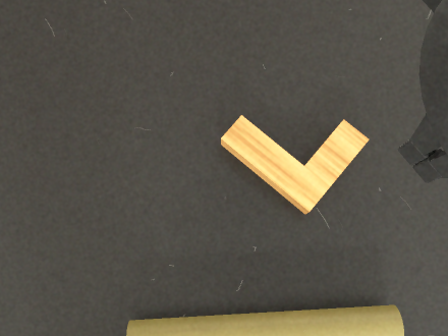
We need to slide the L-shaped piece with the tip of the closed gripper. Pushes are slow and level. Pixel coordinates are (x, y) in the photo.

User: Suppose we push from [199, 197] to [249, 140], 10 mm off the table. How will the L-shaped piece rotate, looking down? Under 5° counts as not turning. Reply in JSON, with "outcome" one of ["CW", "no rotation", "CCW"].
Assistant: {"outcome": "CW"}
